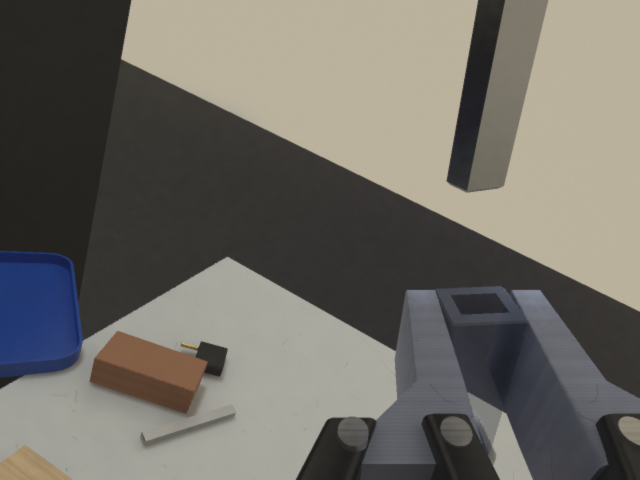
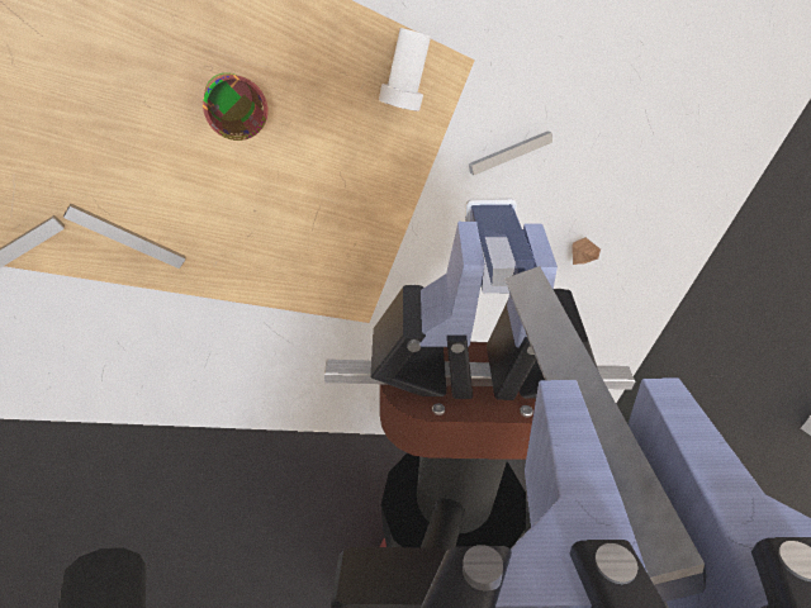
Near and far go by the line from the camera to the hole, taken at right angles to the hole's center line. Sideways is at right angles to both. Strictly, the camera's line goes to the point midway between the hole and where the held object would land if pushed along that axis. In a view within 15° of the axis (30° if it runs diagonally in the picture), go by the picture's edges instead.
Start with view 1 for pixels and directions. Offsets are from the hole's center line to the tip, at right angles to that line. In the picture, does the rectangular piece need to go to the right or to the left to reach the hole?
It needs to go to the right.
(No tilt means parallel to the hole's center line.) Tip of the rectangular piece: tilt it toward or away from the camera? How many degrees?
Away, 3°
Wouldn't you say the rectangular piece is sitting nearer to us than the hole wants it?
No
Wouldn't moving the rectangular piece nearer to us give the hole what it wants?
Yes
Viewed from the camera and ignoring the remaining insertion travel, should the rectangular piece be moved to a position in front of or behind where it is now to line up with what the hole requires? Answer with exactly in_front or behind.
in_front
